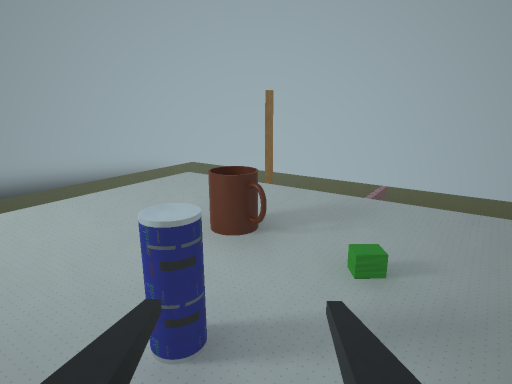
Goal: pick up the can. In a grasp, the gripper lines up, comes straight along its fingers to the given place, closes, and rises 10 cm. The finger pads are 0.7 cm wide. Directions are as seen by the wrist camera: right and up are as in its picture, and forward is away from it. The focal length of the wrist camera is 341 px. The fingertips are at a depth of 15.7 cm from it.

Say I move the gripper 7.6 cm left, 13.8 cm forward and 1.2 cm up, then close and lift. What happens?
It's held firmly, and lifts cleanly.

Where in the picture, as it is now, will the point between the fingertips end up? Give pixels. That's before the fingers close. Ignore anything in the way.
[161, 238]

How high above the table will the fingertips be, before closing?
11.2 cm
